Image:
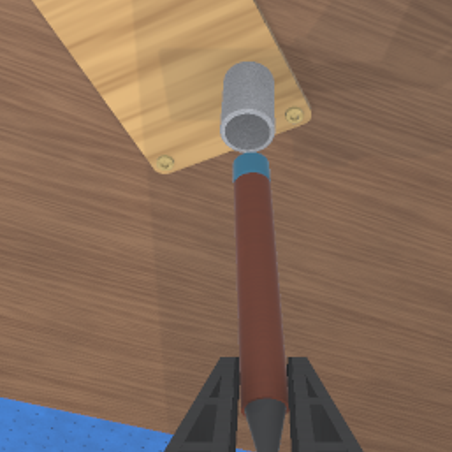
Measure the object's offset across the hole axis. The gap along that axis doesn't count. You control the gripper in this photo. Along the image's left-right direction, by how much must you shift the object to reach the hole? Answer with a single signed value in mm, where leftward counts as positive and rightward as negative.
+1 mm
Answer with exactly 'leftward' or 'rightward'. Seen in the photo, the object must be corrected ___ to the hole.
leftward
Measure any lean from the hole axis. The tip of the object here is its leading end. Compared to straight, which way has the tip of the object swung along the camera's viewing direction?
Toward the camera
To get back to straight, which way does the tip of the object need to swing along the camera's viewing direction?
Away from the camera
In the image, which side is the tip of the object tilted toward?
Left
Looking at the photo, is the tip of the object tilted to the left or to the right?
To the left.
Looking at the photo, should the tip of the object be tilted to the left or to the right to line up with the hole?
To the right.
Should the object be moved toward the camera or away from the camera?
toward the camera
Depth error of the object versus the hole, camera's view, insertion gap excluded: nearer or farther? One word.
farther
